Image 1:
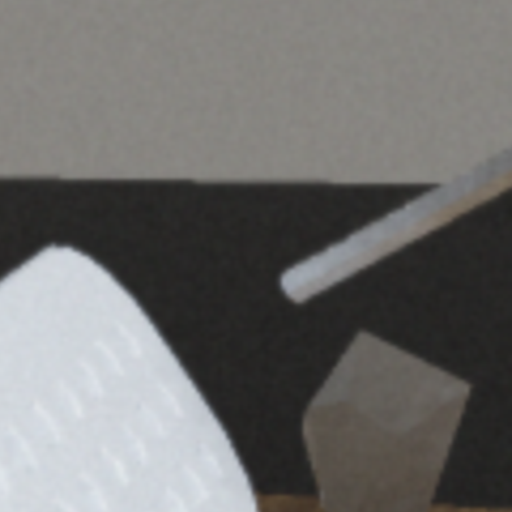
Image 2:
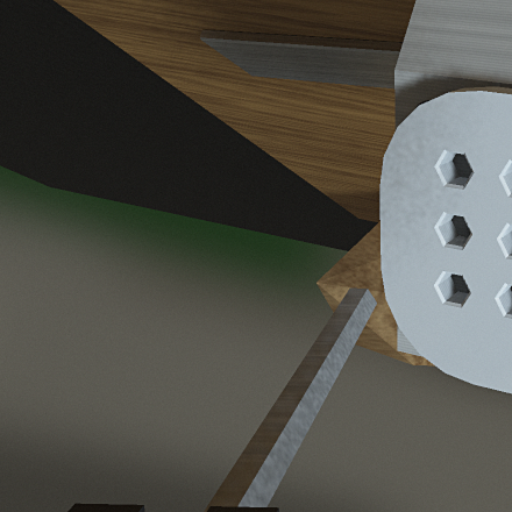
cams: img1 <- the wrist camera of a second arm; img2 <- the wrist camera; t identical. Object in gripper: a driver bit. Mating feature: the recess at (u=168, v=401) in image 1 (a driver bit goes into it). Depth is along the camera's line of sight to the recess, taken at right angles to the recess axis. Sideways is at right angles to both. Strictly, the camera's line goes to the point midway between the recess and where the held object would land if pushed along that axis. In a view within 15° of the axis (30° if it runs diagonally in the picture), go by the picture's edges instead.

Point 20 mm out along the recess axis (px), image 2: (374, 279)
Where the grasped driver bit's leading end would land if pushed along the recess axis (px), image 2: (440, 250)
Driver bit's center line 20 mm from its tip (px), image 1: (418, 217)
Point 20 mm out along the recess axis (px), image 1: (302, 313)
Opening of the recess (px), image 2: (453, 231)
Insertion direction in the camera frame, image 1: [-0.78, 0.57, 0.27]
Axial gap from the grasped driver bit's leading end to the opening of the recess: 20 mm
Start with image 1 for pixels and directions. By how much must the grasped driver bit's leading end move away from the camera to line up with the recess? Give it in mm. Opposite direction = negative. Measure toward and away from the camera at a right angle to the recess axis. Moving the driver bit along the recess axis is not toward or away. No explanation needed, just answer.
-2
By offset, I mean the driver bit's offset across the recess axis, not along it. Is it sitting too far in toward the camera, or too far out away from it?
Too far out away from it
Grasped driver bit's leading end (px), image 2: (359, 301)
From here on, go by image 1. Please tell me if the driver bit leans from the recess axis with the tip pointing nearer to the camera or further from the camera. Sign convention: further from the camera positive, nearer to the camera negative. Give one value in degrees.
20
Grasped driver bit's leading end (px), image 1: (291, 287)
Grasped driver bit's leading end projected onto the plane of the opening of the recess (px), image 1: (157, 376)
